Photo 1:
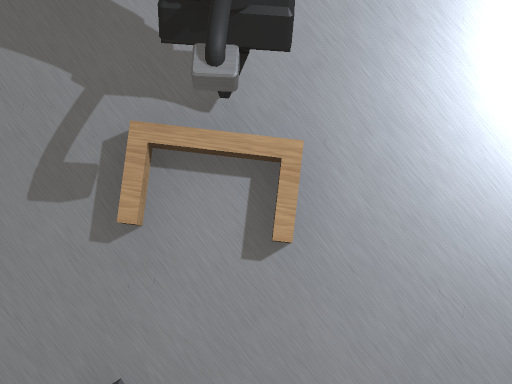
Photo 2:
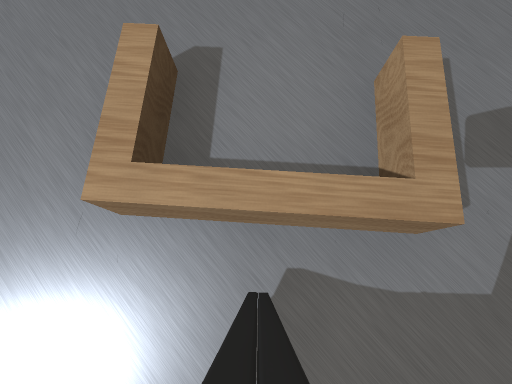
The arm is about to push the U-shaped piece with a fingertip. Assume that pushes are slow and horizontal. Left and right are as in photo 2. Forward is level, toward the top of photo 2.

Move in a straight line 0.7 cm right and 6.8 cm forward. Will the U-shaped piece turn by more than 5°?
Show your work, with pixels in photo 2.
The push goes from (257, 302) to (272, 144).
In photo 2, it goes mostly up.
The center of mass is at (271, 156).
The push's line passes through the center of mass.
Pushing up, through the center of mass, slides it with almost no turn.
Answer: No
